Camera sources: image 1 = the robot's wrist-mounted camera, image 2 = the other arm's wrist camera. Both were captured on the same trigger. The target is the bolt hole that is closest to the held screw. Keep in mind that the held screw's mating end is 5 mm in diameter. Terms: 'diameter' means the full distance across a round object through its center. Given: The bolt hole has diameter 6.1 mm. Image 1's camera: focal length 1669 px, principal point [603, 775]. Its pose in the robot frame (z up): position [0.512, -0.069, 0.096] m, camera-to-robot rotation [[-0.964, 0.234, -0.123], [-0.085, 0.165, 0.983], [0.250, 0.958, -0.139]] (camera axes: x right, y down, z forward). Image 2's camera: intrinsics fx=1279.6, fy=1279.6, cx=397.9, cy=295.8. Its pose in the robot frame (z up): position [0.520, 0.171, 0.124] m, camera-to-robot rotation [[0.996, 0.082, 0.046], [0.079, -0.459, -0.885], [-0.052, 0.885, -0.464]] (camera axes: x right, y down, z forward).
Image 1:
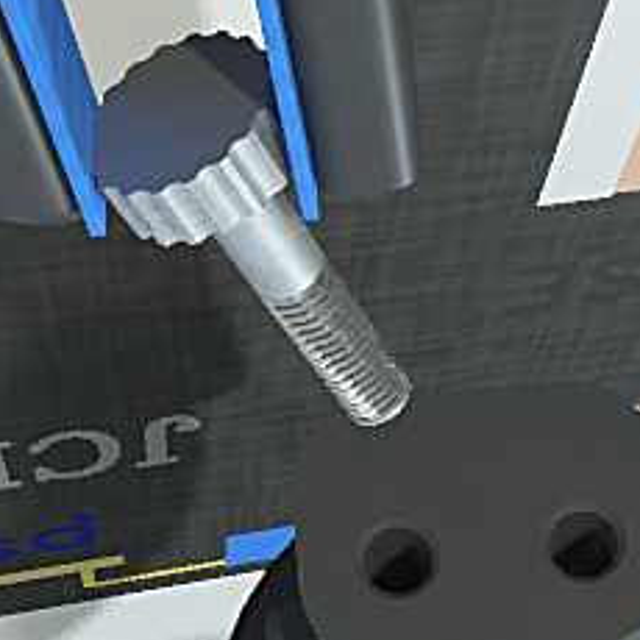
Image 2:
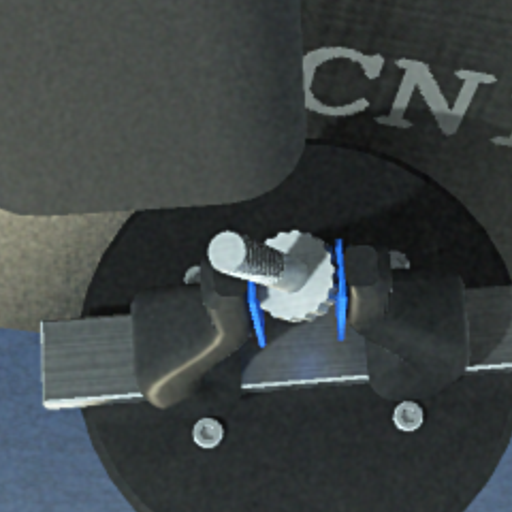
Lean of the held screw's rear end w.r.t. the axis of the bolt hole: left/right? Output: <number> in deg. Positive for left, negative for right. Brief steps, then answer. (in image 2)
Leading end at [226, 251]
20 mm back along its center line: [286, 273]
If it were straight, that would be at [239, 322]
The difference has a component of 54.1 px right
At about 7.67 px/mm, that's 54.1 / 7.67 = 7.1 mm
Its rear end leans asin(7.1 / 20) = 21° that way, so its leading end points left
Answer: -21
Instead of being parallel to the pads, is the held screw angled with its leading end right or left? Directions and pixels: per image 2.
left
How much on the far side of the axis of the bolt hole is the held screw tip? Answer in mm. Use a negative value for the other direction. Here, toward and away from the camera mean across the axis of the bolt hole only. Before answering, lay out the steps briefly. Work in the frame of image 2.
Image 2: leading end at [226, 251], bolt hole at [215, 118]
Image 1: leading end at [378, 397], bolt hole at [397, 558]
Let g be the gap along the axis, d the offset away from image 2's camera, and s the offset to the right in image 2
s ≈ -1.2 mm
In image 2 it looks 15.3 mm out along the axis: 0.56 g - 0.83 d - 0.01 s = 15.3
In image 1 it looks 10.8 mm out along the axis: 0.32 g + 0.91 d + 0.27 s = 10.8
Solving: g = 29.9 mm, d = 1.7 mm
Answer: 1.7
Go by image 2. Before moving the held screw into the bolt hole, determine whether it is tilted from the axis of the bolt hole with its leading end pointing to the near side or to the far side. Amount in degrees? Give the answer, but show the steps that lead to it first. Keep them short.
Leading end at [226, 251]
20 mm back along its center line: [286, 273]
If it were straight, that would be at [239, 322]
The difference has a component of 33.8 px to the far side
At about 6.87 px/mm, that's 33.8 / 6.87 = 4.9 mm
Its rear end leans asin(4.9 / 20) = 14° that way, so its leading end points to the near side
Answer: 14 degrees to the near side
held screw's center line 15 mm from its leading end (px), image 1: [271, 247]
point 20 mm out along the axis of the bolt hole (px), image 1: [374, 472]
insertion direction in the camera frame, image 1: [-0.03, 0.19, 0.98]
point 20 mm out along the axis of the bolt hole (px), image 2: [232, 220]
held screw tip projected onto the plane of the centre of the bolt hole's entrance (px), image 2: [199, 106]
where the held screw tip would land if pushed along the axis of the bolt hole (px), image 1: [412, 539]
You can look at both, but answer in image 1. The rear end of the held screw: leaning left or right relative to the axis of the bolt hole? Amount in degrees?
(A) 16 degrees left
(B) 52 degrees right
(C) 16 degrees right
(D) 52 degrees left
A
